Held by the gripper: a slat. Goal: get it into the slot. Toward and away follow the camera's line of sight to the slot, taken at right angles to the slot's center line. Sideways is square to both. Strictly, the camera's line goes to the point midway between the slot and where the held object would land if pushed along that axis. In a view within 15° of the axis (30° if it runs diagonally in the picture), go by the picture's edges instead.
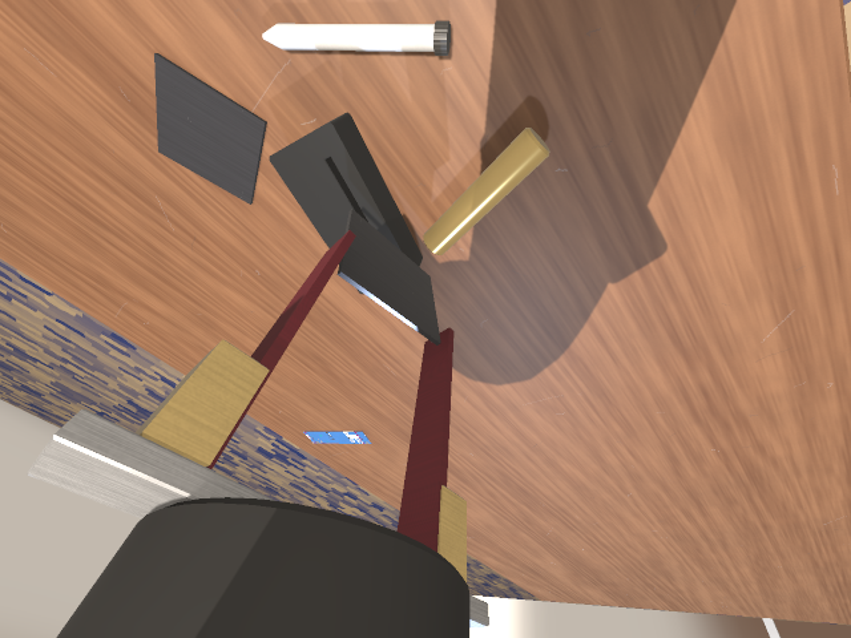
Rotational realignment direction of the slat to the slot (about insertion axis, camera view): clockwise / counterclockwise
clockwise
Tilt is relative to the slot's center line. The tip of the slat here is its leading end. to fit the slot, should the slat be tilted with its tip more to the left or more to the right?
right
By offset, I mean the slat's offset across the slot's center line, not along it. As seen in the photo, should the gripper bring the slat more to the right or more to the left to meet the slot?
It should bring it more to the left.
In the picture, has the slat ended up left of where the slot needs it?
No
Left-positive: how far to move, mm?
29 mm
